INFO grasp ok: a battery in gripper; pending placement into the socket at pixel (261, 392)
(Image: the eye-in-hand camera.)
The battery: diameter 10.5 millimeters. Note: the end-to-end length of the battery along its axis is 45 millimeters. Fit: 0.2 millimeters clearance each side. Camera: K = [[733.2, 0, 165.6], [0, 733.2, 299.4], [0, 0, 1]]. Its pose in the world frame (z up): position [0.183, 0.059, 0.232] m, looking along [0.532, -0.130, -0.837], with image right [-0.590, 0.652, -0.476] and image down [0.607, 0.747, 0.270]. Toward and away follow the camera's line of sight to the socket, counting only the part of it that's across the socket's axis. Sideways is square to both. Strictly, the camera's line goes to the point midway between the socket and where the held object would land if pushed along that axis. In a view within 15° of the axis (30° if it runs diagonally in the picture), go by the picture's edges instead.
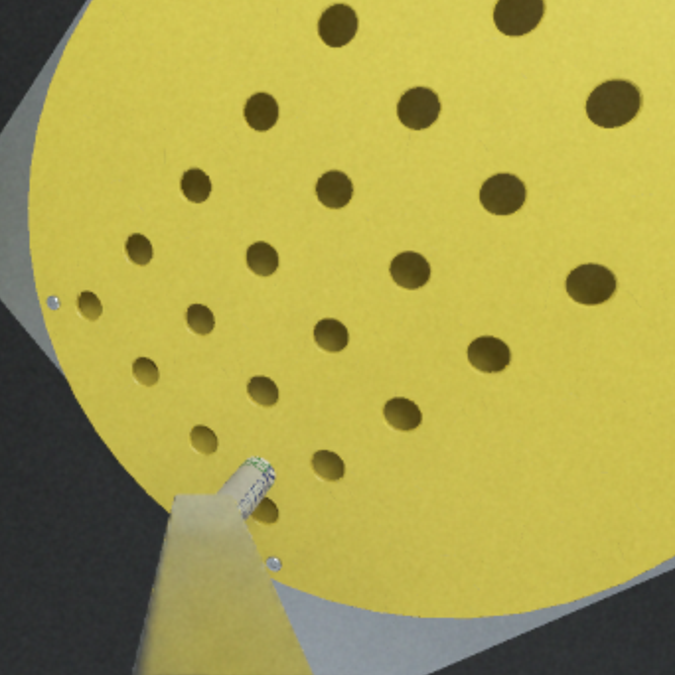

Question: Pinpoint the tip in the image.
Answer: (258, 472)
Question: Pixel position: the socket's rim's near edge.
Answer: (271, 380)
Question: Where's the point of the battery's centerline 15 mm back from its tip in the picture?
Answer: (239, 497)
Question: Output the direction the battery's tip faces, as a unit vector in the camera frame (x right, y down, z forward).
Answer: [0.47, -0.24, 0.85]
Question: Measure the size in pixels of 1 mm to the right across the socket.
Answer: 3.2
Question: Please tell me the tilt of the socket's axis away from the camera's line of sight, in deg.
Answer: 32°
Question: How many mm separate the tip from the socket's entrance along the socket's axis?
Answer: 26 mm
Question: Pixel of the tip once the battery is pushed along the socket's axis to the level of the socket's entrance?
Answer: (288, 435)
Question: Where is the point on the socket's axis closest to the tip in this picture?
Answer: (229, 425)
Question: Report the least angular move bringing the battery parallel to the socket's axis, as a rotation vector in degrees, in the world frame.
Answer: [-1, 2, 0]
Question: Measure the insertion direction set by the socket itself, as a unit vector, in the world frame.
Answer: [0.00, 0.00, -1.00]
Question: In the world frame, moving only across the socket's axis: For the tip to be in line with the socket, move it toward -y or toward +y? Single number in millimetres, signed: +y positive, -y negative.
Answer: -16
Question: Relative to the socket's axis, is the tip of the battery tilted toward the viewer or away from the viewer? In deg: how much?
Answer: Away, 2°
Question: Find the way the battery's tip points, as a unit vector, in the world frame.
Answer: [0.03, 0.02, -1.00]
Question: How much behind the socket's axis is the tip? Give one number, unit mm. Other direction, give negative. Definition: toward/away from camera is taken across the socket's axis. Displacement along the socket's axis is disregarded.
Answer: 6
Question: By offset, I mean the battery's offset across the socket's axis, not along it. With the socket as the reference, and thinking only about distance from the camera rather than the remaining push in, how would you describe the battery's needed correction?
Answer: Closer to the camera
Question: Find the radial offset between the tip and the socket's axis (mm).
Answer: 16 mm
